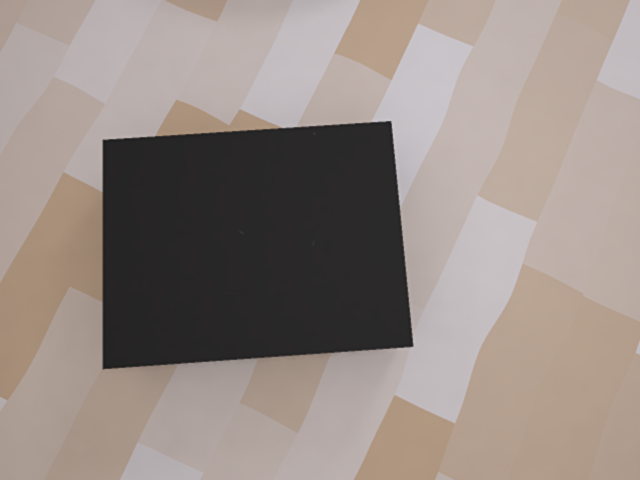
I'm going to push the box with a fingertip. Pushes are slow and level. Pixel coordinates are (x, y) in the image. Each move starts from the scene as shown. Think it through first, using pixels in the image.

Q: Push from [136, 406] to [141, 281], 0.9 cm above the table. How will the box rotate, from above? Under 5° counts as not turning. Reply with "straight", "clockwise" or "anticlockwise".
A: Center of mass: [257, 245]
Looking along the push, its line passes 5.0 cm left of the center of mass.
Pushing on the left turns it clockwise.
Answer: clockwise

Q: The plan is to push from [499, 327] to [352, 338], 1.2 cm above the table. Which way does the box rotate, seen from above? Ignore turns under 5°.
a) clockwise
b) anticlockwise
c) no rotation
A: Center of mass: [257, 245]
Looking along the push, its line passes 4.1 cm left of the center of mass.
Pushing on the left turns it clockwise.
Answer: a

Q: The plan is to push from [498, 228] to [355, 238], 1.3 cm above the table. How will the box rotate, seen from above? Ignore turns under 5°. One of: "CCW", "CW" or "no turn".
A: Center of mass: [257, 245]
The line of the push goes through the center of mass.
That leaves almost no lever to turn it.
Answer: no turn

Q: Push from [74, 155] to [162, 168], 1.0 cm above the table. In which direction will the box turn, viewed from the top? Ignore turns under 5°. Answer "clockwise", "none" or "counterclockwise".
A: Center of mass: [257, 245]
Looking along the push, its line passes 2.8 cm left of the center of mass.
Pushing on the left turns it clockwise.
Answer: clockwise

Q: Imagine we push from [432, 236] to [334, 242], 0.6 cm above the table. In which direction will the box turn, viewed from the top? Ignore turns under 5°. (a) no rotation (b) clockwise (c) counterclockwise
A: Center of mass: [257, 245]
The line of the push goes through the center of mass.
That leaves almost no lever to turn it.
Answer: a

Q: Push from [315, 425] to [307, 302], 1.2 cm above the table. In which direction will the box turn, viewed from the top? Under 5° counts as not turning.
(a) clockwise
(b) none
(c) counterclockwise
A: Center of mass: [257, 245]
Looking along the push, its line passes 1.9 cm right of the center of mass.
Pushing on the right turns it counterclockwise.
Answer: c
